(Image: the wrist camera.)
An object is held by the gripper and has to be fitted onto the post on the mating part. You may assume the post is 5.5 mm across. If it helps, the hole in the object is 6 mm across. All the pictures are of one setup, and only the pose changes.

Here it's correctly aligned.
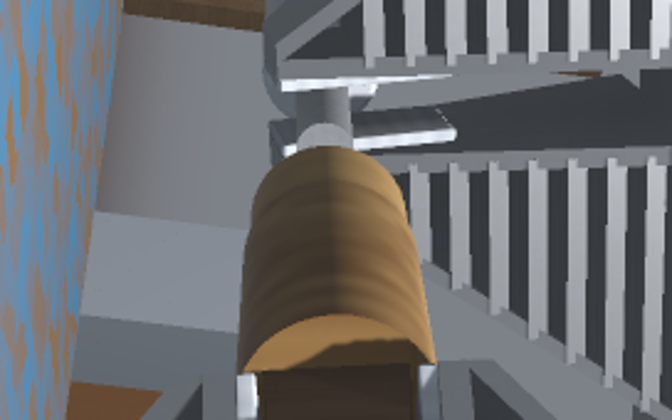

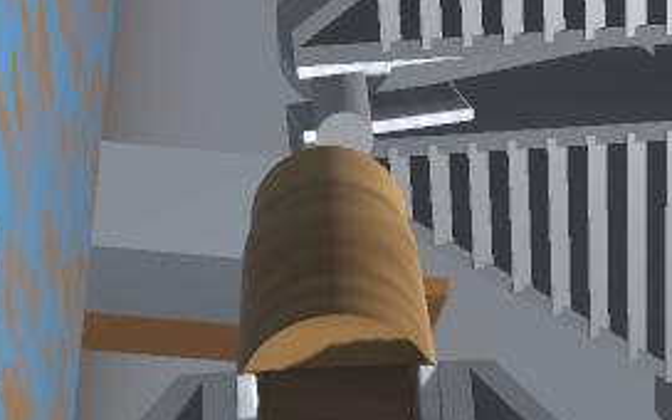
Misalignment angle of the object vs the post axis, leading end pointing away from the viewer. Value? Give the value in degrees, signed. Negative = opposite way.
2
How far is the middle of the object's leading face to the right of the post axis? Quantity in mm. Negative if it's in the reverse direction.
-2
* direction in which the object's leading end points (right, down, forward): [-0.06, -0.44, 0.90]
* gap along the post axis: 20 mm

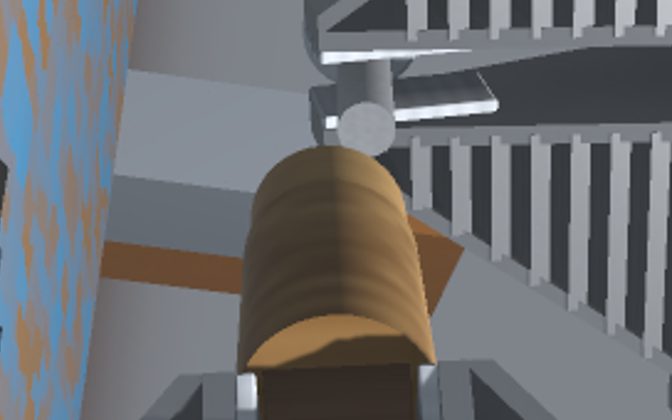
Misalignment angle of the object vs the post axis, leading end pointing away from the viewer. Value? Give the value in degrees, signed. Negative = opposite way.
4
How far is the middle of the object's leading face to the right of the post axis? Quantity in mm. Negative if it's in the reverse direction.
-4
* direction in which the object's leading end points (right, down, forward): [-0.06, -0.44, 0.90]
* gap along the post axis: 18 mm
